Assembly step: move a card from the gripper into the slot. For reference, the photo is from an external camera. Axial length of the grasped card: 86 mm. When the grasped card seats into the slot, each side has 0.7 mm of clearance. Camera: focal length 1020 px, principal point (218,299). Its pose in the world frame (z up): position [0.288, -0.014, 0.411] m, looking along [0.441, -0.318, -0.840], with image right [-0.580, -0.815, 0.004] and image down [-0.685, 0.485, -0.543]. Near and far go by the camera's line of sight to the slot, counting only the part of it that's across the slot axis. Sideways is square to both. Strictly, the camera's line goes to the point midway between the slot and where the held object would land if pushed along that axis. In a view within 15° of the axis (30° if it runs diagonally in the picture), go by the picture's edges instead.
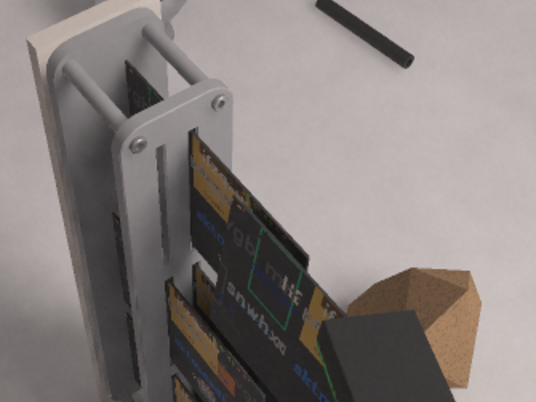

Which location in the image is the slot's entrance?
(164,210)

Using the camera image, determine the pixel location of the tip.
(221,260)

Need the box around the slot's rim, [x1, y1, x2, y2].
[156, 146, 171, 265]

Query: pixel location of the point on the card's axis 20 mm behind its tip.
(263,309)

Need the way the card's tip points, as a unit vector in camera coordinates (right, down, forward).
[-0.58, -0.69, 0.44]

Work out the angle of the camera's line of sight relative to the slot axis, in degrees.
58

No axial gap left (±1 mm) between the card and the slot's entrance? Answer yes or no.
No

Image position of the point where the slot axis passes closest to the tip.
(216,270)

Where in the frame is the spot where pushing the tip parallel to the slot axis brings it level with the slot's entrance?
(168,199)

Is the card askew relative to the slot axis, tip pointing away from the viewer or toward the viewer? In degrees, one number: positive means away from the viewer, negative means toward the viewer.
0

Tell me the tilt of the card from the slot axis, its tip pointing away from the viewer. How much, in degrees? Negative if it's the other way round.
0

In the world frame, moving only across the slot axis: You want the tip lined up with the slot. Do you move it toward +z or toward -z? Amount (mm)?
3.8 mm -z

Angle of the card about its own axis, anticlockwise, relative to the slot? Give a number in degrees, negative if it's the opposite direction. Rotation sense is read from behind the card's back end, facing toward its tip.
-8

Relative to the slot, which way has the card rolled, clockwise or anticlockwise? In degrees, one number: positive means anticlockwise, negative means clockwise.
-8

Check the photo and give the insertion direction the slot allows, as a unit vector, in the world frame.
[1.00, 0.00, 0.00]

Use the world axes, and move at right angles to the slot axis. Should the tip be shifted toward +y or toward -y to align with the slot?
+y

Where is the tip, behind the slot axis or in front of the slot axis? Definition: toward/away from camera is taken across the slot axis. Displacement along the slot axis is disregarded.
In front

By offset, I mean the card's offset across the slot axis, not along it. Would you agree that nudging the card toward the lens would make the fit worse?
Yes

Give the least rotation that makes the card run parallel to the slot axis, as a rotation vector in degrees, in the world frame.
[0, 0, 0]

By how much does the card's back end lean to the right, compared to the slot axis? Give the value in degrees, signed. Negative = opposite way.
0
